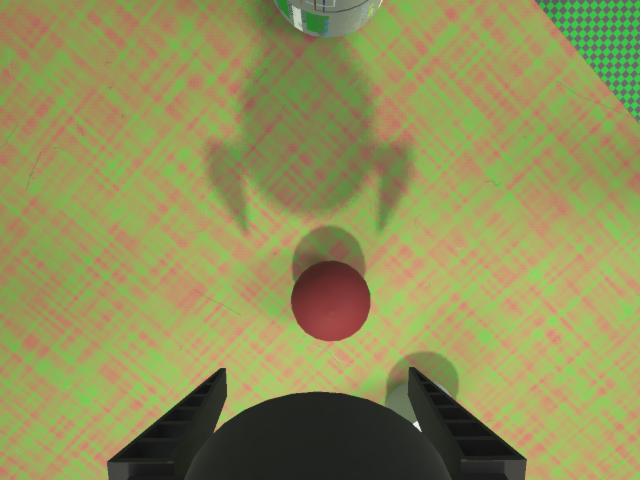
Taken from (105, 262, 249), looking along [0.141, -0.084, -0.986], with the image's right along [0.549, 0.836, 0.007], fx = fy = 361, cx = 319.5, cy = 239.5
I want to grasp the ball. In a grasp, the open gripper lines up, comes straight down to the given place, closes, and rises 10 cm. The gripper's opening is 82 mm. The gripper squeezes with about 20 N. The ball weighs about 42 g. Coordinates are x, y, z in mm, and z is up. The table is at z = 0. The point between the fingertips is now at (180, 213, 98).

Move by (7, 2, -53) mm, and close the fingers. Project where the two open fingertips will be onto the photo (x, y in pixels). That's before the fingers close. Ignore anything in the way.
(258, 340) and (395, 340)

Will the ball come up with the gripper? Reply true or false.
false

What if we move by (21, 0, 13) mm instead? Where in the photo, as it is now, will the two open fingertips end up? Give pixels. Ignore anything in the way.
(248, 436) and (441, 435)

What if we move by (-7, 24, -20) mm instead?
(268, 324) and (432, 324)

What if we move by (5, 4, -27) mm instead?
(250, 357) and (406, 356)

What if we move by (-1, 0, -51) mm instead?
(247, 333) and (386, 332)
